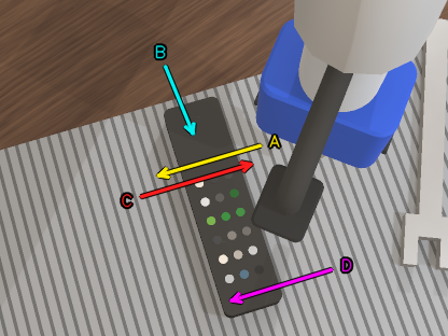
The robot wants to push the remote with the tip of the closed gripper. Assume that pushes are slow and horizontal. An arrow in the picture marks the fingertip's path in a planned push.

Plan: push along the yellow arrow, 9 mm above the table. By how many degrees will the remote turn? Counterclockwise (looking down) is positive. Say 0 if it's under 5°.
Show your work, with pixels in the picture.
The push goes from (260, 145) to (159, 175).
In the picture, it goes mostly left.
The center of mass is at (221, 205).
The push's line passes above the center of mass.
Pushing left, above the center of mass, turns it counterclockwise.
Answer: 40
